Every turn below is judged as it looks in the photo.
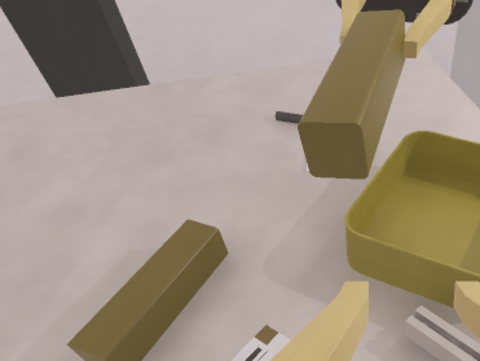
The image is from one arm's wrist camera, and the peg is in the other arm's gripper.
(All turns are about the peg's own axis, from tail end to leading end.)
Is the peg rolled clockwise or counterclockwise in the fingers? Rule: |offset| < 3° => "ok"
counterclockwise

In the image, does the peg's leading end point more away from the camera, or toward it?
toward
